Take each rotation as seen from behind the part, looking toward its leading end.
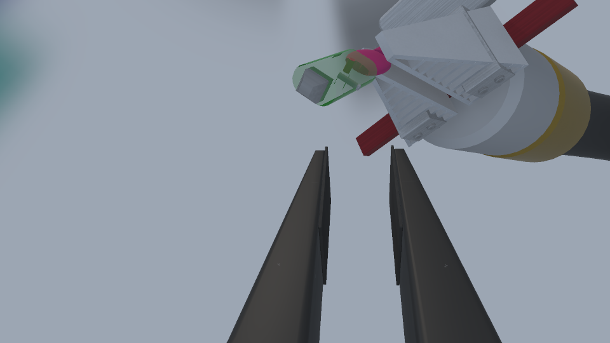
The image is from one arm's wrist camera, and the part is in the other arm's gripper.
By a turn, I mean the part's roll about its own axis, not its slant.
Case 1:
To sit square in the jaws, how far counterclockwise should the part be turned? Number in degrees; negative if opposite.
21
